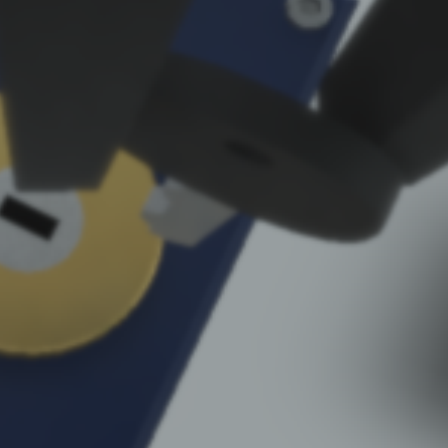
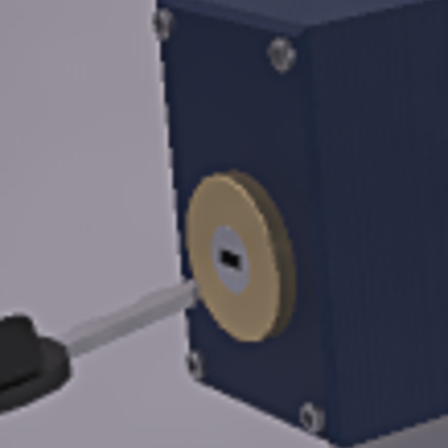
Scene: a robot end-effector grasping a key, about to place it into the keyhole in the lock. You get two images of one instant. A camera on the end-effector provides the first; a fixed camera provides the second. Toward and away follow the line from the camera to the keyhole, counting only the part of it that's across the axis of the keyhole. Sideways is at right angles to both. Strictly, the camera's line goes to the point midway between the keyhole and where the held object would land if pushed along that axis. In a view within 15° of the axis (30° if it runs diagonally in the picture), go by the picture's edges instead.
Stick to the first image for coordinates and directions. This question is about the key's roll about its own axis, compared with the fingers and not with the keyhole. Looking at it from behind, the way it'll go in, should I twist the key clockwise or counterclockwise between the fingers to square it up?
counterclockwise
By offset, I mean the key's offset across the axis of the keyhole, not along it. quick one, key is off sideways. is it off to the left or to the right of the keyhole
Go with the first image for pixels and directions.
to the right
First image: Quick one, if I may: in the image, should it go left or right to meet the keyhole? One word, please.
left
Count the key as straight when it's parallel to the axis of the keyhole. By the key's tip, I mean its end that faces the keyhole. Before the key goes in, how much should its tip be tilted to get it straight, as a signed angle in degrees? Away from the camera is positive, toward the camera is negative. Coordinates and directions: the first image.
-7°
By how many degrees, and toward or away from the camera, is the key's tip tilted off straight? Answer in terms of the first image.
7 degrees, away from the camera.
